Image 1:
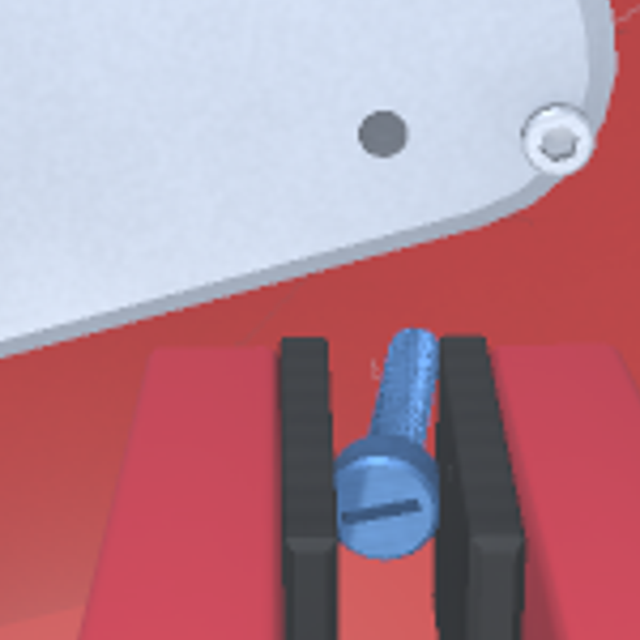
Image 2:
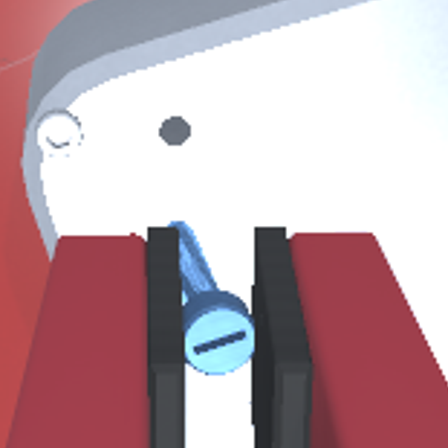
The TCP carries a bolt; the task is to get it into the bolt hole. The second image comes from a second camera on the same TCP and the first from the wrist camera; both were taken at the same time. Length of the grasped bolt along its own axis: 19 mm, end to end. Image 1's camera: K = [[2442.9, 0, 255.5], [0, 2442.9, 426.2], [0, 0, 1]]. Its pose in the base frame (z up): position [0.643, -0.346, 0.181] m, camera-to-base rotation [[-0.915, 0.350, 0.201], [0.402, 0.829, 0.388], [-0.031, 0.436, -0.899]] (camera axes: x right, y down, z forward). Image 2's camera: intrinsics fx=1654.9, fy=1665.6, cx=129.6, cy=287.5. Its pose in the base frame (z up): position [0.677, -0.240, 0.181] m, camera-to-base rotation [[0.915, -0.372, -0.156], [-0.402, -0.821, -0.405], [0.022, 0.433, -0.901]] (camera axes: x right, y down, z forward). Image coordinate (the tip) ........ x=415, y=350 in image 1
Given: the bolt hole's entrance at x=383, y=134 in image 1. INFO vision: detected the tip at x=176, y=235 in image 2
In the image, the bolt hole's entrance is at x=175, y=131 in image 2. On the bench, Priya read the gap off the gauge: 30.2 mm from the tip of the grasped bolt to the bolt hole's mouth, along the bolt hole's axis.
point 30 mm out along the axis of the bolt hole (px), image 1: x=392, y=312
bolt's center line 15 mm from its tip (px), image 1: x=389, y=473
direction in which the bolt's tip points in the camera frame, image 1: [0.15, -0.44, 0.89]
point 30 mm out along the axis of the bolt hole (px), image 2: x=192, y=258
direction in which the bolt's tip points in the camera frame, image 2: [-0.14, -0.42, 0.90]
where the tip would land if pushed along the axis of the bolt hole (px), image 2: x=161, y=110
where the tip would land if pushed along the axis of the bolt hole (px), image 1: x=402, y=165

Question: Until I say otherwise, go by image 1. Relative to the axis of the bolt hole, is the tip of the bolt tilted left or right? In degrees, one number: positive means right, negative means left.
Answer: 7

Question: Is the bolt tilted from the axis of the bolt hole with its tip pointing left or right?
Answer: right

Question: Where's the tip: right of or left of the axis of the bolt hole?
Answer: right

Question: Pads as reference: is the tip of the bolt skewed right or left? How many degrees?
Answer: right, 8°

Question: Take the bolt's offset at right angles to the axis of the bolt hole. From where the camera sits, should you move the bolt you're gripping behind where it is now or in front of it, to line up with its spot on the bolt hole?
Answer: In front

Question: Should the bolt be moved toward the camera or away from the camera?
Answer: toward the camera
